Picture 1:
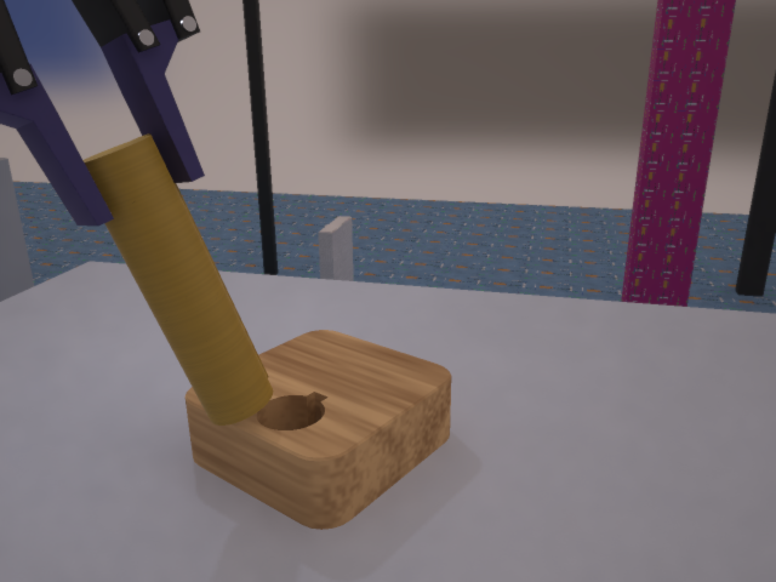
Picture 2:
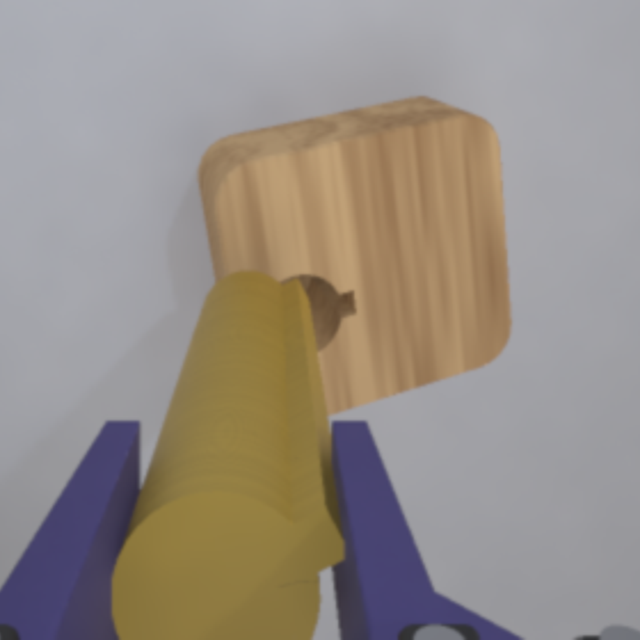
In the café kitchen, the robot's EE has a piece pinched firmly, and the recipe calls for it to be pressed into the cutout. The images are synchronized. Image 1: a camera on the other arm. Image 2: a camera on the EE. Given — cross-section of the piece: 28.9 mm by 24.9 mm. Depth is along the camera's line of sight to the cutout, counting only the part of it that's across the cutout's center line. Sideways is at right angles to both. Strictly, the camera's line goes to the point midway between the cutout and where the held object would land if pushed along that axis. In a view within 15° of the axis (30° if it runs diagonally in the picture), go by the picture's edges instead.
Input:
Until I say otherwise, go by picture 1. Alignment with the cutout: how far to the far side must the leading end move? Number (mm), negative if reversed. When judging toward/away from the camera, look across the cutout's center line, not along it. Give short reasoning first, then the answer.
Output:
Picture 1: leading end at [241, 403], cutout at [290, 412]
Picture 2: leading end at [248, 317], cutout at [299, 317]
Let g be the gap along the axis, d the offset away from picture 1's camera, and s the offset to the right in picture 1
s ≈ -17.8 mm
In picture 1 it looks 4.7 mm out along the axis: 0.86 g + 0.5 d + 0.02 s = 4.7
In picture 2 it looks -11.4 mm across the axis (right is positive): 0.88 d + 0.48 s = -11.4
Solving: g = 7.8 mm, d = -3.2 mm
So: 3.2

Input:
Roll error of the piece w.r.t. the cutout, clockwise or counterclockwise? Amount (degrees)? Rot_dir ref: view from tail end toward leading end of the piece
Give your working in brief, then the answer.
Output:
Across its leading end, its midline runs from [215, 406] to [269, 400]
Matched to the cutout, that would run from [221, 399] to [262, 407]
So it's rolled about 19° counterclockwise
So: Counterclockwise, 19°

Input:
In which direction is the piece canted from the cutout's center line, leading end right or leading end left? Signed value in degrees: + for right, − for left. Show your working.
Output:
Leading end at [241, 403]
50 mm back along its center line: [181, 285]
If it were straight, that would be at [228, 275]
The difference has a component of 48.4 px left
At about 3.04 px/mm, that's 48.4 / 3.04 = 15.9 mm
Its tail end leans asin(15.9 / 50) = 19° that way, so its leading end points right
So: 19
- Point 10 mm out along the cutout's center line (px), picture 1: [289, 388]
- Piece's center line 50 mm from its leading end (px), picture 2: [237, 405]
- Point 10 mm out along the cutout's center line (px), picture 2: [310, 336]
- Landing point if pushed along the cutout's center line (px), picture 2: [241, 303]
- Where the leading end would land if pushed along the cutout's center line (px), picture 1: [243, 422]
